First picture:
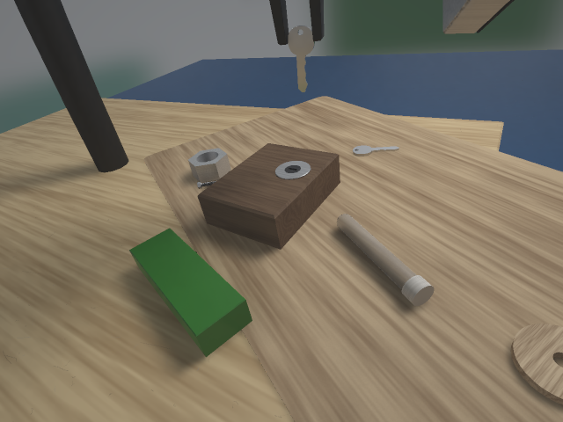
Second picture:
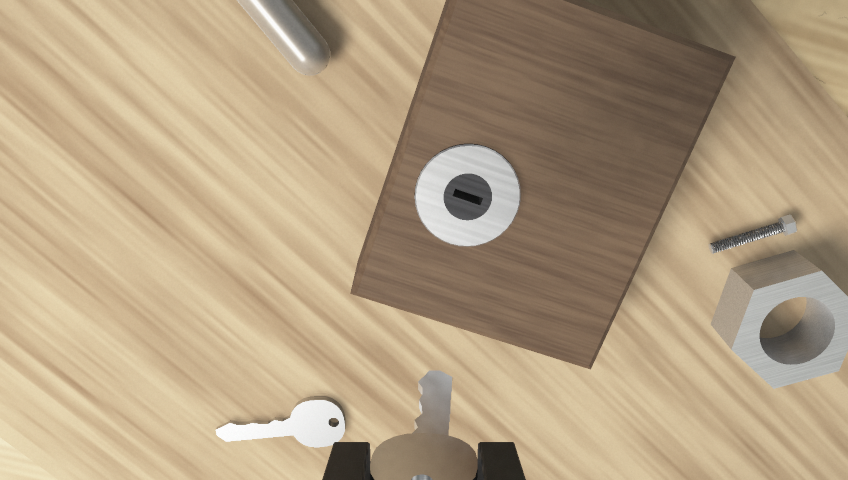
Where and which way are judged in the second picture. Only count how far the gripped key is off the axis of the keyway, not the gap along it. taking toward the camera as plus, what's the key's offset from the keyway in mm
-26 mm
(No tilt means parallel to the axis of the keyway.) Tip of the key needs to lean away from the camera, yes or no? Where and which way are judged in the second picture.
No
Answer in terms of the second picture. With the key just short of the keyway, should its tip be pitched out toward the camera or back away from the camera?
Out toward the camera
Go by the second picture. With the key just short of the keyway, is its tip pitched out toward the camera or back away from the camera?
Back away from the camera
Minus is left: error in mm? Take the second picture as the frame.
-13 mm
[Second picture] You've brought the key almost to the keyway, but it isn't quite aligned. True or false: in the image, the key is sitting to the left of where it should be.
True
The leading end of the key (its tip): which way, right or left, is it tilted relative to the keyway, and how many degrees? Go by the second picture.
Right, 4°
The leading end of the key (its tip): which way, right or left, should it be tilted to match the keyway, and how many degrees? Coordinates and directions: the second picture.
Left, 4°
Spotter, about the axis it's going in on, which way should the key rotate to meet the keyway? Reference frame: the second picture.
Clockwise
